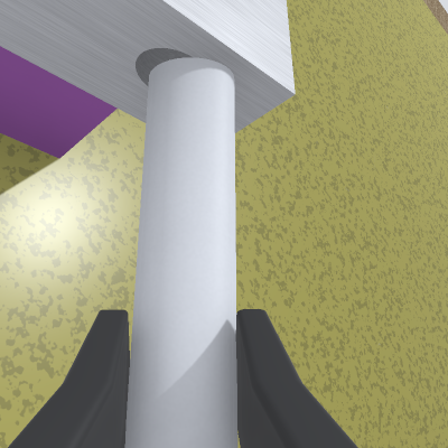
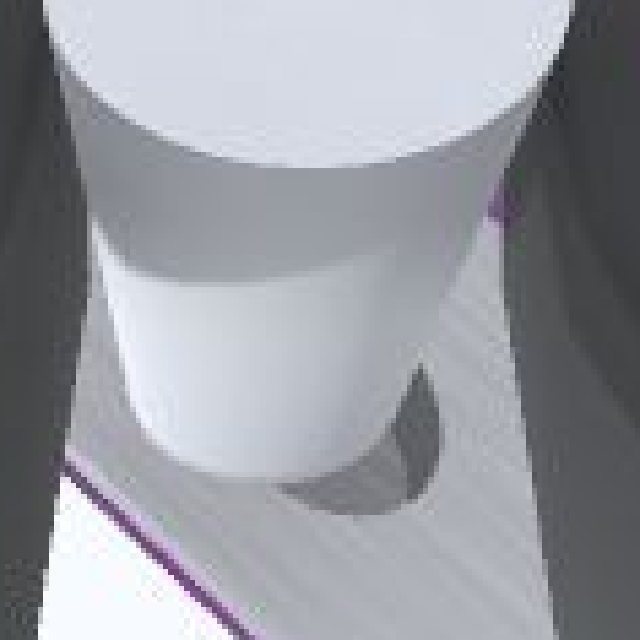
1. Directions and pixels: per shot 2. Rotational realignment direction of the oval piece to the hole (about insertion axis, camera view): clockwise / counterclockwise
clockwise
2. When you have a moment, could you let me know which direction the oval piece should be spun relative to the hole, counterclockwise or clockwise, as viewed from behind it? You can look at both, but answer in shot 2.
Clockwise
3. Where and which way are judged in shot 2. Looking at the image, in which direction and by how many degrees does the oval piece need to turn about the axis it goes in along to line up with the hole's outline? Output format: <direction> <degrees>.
clockwise 41
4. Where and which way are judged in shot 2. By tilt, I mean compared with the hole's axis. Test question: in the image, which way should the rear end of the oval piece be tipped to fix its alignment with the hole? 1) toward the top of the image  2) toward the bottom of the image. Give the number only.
2
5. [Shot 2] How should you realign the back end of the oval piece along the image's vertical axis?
Tilt it down
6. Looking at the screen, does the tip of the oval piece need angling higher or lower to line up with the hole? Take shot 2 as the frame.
Higher
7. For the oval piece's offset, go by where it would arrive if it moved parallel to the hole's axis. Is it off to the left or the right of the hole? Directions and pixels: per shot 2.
left
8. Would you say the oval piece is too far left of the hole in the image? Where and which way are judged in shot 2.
Yes
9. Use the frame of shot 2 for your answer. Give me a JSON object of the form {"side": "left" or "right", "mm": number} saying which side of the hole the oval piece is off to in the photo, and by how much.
{"side": "left", "mm": 3.8}
